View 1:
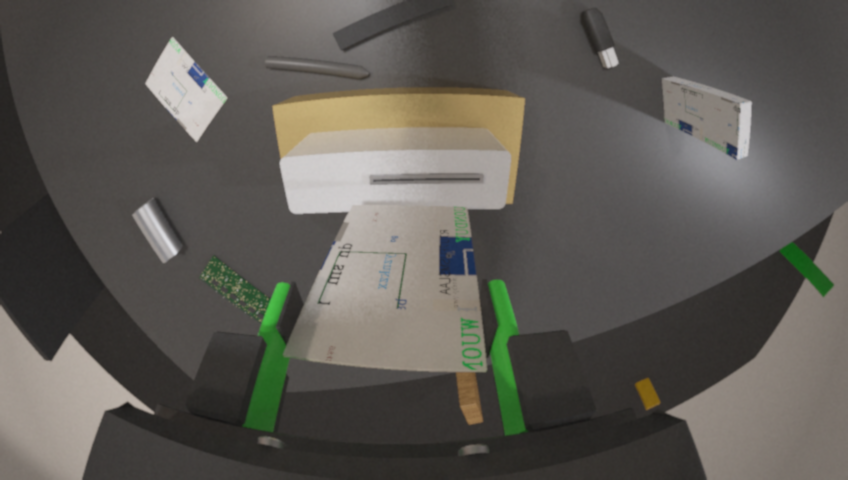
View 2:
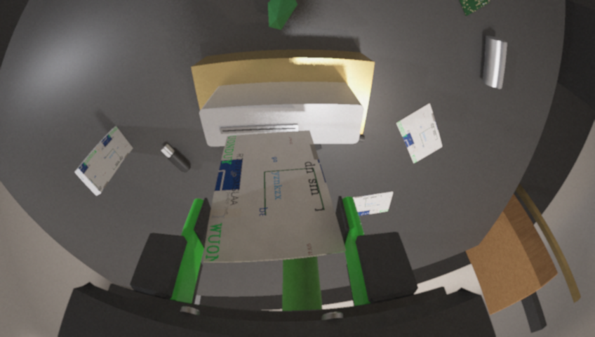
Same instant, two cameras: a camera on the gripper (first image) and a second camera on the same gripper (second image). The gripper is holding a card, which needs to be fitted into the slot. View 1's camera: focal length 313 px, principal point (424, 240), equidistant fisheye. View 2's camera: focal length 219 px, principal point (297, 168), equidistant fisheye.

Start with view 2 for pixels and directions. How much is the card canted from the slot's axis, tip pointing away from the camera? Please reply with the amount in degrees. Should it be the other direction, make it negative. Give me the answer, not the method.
1
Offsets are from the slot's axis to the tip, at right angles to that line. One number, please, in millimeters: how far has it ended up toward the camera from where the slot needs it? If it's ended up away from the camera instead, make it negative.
+8.5 mm
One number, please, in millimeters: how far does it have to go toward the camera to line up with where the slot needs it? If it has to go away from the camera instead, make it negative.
-8.5 mm
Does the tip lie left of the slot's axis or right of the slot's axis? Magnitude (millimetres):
Right, 7.3 mm
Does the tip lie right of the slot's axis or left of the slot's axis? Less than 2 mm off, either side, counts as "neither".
Right
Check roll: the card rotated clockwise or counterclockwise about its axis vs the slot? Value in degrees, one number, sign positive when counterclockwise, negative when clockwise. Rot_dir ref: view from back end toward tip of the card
0
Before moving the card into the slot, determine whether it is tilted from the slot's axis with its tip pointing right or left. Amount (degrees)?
Left, 5°
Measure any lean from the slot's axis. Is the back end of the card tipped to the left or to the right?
right
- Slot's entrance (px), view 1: (426, 179)
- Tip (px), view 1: (408, 206)
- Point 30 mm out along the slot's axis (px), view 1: (430, 206)
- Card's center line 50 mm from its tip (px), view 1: (395, 276)
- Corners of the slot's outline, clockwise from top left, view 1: (375, 179), (478, 178), (478, 180), (375, 181)
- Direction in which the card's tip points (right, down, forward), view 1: [0.05, -0.56, 0.83]
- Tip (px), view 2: (268, 133)
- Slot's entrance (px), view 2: (258, 129)
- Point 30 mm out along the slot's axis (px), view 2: (252, 154)
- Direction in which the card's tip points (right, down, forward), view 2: [-0.12, -0.65, 0.75]
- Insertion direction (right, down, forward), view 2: [-0.03, -0.66, 0.75]
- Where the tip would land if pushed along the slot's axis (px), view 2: (269, 121)
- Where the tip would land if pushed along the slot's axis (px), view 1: (409, 191)
